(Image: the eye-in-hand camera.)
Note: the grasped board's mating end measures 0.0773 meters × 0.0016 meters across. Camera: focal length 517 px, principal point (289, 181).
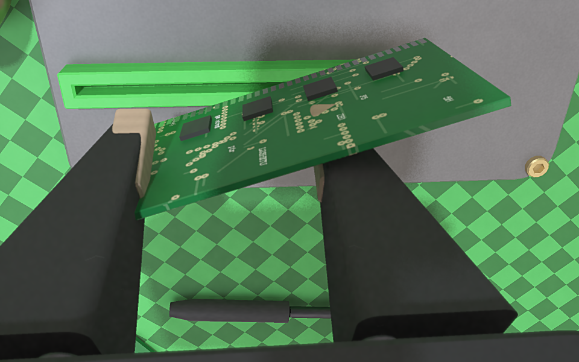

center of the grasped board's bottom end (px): (268, 90)
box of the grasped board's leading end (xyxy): [123, 39, 419, 139]
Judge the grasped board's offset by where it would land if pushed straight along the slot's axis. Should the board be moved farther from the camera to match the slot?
Yes
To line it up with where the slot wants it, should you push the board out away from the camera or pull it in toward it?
Push out
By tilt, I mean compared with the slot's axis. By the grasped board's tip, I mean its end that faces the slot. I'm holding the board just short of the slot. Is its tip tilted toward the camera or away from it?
Away from the camera.
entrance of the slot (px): (231, 88)
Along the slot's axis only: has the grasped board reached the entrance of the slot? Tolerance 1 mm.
no
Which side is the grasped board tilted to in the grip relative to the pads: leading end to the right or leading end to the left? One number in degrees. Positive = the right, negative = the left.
0
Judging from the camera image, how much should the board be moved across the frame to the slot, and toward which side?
9.0 mm toward the left
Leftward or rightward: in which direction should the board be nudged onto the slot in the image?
Leftward
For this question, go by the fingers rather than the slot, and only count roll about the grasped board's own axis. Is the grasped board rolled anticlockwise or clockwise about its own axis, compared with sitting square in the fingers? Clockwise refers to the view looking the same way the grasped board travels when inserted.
anticlockwise
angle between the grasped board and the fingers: 24 degrees
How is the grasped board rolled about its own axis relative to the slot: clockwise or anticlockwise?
anticlockwise
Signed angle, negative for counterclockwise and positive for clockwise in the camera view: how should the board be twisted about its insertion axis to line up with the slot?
17°
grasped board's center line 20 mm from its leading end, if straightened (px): (272, 126)
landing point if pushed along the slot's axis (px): (267, 78)
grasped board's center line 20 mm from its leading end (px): (272, 120)
